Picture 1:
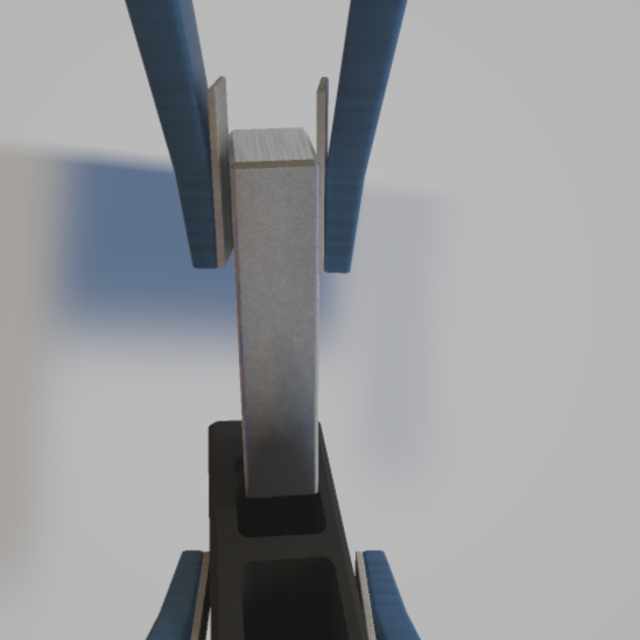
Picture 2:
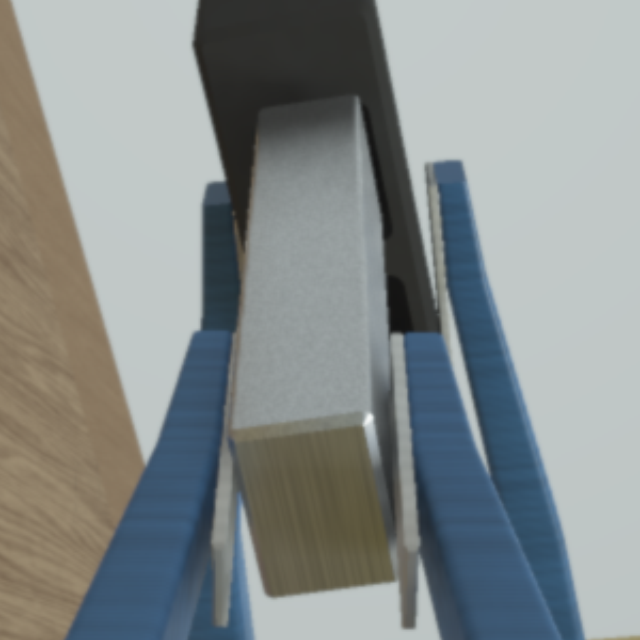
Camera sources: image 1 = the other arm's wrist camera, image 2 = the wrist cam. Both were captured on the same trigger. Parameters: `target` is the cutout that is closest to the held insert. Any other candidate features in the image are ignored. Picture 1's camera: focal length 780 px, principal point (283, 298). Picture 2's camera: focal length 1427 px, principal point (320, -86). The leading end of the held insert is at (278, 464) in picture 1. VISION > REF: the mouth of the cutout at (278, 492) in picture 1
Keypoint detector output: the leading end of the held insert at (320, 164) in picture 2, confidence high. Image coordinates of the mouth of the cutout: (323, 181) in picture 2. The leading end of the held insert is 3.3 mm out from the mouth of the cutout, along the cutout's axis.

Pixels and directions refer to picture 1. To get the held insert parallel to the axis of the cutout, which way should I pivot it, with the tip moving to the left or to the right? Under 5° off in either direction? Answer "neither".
neither
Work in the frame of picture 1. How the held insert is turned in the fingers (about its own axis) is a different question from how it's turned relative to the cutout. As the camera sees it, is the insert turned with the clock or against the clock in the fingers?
against
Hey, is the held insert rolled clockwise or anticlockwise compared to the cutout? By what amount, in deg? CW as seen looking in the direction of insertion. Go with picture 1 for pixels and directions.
Clockwise, 1°
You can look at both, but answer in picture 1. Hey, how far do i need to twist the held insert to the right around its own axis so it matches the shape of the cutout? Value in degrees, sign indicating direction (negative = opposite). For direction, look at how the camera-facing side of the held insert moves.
1
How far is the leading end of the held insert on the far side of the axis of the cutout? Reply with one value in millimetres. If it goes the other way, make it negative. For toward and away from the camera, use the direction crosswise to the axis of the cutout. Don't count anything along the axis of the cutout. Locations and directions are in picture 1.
4.8
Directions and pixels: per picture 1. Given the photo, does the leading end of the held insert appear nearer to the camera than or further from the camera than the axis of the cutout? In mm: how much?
Further, 4.8 mm
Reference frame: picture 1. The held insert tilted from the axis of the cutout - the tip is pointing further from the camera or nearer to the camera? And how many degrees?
Nearer, 1°
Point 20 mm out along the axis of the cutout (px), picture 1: (279, 413)
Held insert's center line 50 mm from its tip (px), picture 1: (273, 244)
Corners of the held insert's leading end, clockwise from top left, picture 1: (246, 437), (303, 434), (313, 494), (250, 498)
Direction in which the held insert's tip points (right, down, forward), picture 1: [0.02, 0.89, 0.46]
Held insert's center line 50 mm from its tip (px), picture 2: (318, 391)
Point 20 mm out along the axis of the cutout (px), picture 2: (327, 259)
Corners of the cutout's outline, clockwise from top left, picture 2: (248, 120), (366, 98), (395, 240), (281, 260)
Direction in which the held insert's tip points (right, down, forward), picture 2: [0.01, -0.34, 0.94]
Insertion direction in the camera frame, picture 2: [-0.03, -0.35, 0.94]
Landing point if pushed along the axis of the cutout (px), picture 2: (320, 152)
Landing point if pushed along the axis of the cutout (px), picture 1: (278, 476)
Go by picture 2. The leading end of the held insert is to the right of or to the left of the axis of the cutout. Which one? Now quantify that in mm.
Left, 0.2 mm
